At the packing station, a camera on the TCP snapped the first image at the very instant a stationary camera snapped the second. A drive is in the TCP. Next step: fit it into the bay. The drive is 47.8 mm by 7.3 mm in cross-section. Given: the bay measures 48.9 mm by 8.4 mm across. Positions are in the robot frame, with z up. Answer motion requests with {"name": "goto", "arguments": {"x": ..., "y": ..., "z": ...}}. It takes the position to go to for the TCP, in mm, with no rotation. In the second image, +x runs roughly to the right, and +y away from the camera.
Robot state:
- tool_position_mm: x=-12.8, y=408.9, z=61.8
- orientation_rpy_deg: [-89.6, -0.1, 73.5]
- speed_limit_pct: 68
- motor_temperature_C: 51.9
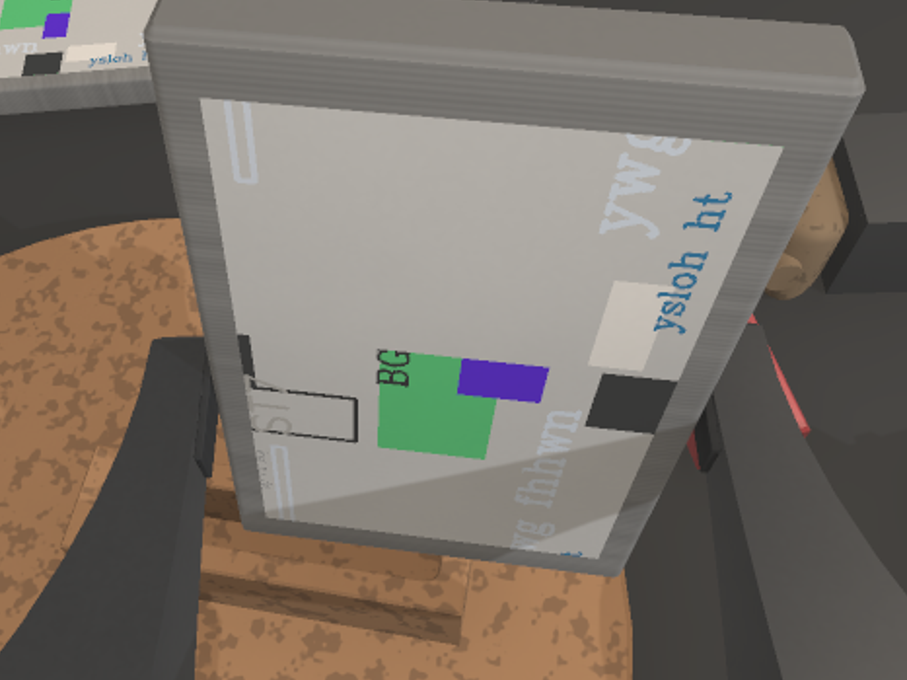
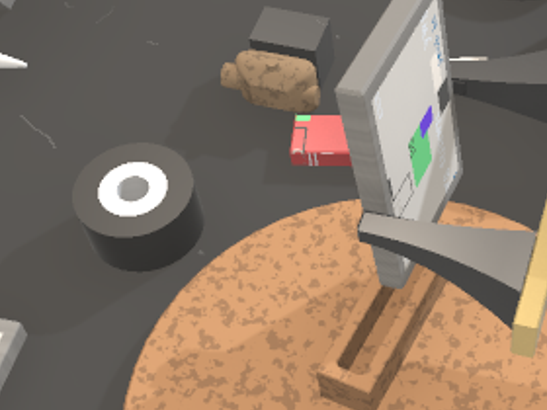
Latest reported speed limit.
68%
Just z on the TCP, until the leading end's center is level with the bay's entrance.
{"name": "goto", "arguments": {"x": -12.8, "y": 408.9, "z": 54.3}}
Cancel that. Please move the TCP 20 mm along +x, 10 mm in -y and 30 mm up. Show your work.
Now at x=-12.8, y=408.9, z=61.8
Move by x=20.0, y=-10.0, z=30.0
x: -12.8 + 20.0 = 7.2
y: 408.9 - 10.0 = 398.9
z: 61.8 + 30.0 = 91.8
So: {"name": "goto", "arguments": {"x": 7.2, "y": 398.9, "z": 91.8}}
